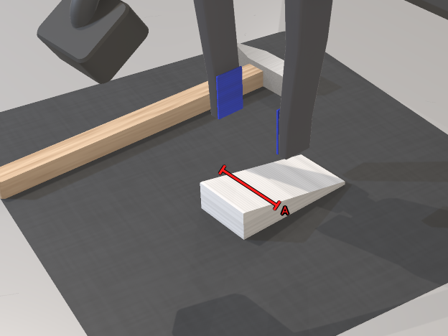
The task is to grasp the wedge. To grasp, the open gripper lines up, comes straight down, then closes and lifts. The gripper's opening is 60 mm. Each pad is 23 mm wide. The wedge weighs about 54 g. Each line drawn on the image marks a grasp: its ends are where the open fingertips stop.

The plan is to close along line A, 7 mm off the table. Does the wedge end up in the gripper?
No
